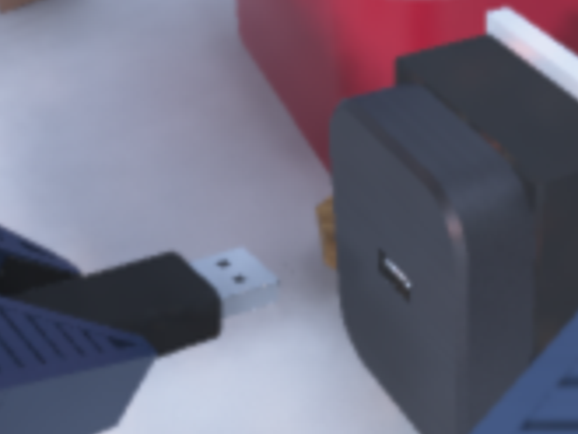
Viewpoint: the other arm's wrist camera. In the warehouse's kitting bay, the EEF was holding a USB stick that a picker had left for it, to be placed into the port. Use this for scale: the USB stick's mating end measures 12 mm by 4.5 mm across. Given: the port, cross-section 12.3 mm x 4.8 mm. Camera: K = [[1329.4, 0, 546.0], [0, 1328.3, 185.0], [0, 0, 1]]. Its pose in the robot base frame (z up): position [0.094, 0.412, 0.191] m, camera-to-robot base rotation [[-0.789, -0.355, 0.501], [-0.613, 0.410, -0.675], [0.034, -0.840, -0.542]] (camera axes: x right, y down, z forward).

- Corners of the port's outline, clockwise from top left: (378, 249), (410, 284), (410, 305), (379, 270)
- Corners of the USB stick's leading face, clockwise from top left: (242, 245), (280, 279), (279, 301), (242, 268)
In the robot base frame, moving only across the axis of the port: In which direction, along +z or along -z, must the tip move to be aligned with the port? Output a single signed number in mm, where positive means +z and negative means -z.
-10.5
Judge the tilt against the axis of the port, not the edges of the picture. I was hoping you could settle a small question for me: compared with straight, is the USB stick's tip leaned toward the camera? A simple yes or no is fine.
No
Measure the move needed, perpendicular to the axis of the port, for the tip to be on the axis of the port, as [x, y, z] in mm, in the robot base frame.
[0.1, 0.0, -10.5]
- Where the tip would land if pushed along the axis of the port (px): (393, 230)
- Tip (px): (260, 273)
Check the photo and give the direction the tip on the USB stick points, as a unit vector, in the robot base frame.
[-0.18, -0.97, -0.13]
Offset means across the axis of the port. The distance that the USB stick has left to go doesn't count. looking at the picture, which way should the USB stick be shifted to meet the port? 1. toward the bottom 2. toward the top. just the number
1
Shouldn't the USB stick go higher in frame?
No
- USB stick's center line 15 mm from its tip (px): (179, 298)
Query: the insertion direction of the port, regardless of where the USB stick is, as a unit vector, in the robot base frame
[-0.32, -0.95, 0.00]
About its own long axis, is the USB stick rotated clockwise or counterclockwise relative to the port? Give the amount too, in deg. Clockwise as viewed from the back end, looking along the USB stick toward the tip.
0°
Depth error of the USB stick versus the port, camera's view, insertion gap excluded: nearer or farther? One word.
nearer
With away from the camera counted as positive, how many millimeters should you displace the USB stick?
6.7 mm
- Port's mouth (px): (394, 277)
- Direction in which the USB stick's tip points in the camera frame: [0.74, -0.23, 0.63]
